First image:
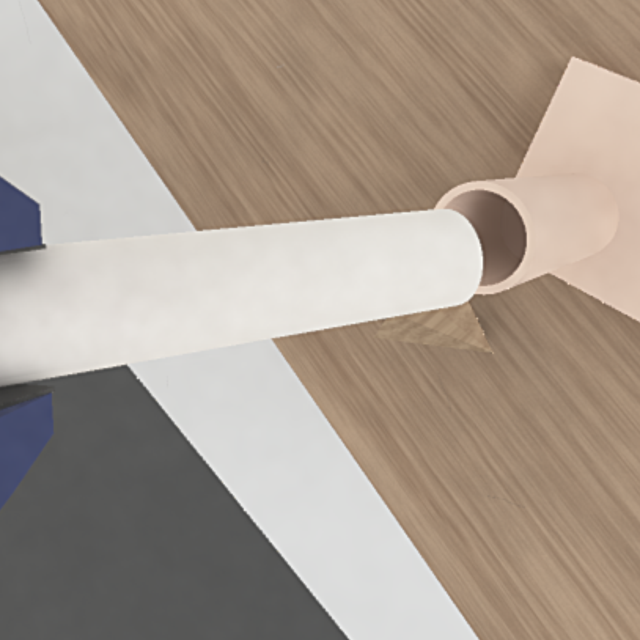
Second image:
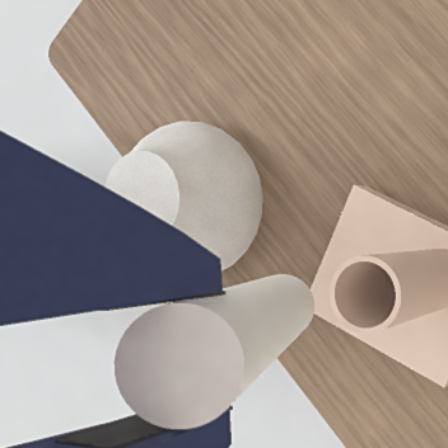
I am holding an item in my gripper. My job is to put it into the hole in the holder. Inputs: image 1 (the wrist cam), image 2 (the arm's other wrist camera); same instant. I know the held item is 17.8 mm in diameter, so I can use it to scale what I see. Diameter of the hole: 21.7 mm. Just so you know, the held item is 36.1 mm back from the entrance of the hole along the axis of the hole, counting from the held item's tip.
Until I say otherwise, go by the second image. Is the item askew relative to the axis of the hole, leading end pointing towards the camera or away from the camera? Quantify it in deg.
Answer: Away, 23 degrees
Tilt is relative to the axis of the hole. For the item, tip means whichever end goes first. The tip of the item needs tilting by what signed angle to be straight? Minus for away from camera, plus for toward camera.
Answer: +23°
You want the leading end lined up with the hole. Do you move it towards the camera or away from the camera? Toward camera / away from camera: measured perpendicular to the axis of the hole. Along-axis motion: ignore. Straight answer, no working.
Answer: Towards
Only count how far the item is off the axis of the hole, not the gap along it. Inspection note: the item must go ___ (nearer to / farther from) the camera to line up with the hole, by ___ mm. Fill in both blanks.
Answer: Nearer to, 8 mm
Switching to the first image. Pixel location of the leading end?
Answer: [447, 257]
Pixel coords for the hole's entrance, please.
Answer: [479, 237]
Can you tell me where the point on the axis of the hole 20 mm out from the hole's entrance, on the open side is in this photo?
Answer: [443, 246]
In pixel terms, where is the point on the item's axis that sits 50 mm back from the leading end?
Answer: [201, 290]
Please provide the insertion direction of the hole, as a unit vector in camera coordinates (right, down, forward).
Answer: [0.54, -0.05, 0.84]
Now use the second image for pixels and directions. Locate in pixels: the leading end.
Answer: [282, 306]
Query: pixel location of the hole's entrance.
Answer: [364, 294]
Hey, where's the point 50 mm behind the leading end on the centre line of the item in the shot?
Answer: [244, 328]
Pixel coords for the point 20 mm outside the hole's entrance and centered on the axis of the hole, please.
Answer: [335, 301]
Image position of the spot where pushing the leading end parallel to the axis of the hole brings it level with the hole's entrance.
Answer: [342, 294]
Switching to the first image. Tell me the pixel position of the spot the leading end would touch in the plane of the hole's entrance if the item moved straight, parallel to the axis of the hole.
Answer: [514, 239]
